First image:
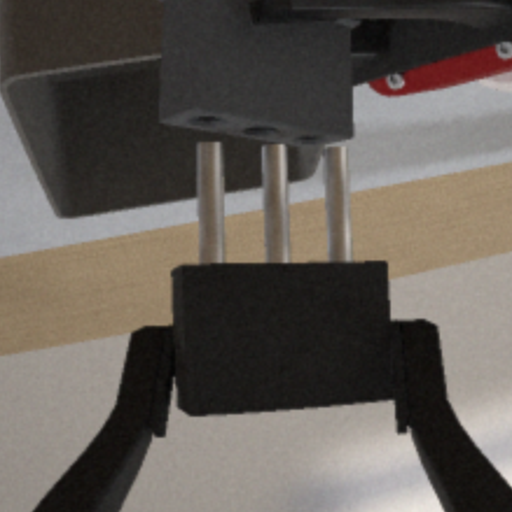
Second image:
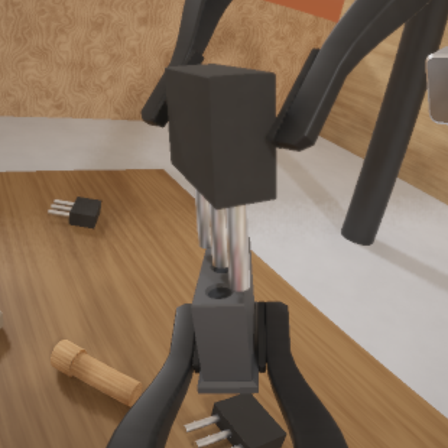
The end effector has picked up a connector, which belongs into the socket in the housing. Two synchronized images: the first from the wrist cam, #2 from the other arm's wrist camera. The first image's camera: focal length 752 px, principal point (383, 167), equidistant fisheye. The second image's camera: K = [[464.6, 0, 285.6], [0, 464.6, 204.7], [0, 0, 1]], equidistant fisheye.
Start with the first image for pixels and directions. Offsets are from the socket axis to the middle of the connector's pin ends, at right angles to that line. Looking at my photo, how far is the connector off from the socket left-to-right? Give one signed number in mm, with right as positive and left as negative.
+2 mm
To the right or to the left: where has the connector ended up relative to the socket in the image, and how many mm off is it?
To the right, 2 mm
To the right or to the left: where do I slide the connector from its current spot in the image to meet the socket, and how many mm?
To the left, 2 mm
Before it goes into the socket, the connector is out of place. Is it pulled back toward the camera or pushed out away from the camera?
Pushed out
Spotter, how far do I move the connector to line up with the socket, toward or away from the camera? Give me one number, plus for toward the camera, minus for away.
+2 mm
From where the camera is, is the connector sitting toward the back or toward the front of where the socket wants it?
back
